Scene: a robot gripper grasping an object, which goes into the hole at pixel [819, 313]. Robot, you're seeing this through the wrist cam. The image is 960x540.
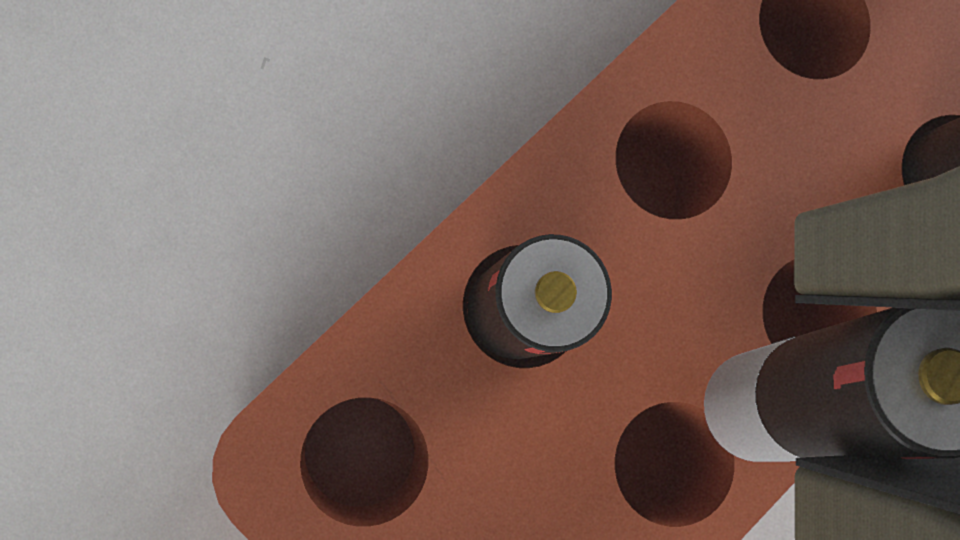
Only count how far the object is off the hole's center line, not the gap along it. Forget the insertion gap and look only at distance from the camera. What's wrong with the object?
Too close to the camera.

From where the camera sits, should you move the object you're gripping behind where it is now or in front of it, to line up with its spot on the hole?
Behind

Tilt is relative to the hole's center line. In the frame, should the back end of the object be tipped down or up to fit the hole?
down

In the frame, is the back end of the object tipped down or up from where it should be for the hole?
up

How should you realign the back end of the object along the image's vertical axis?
Tilt it down

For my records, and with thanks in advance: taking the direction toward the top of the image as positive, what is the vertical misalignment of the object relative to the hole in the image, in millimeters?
-12 mm

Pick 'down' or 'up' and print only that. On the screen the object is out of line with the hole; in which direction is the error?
down
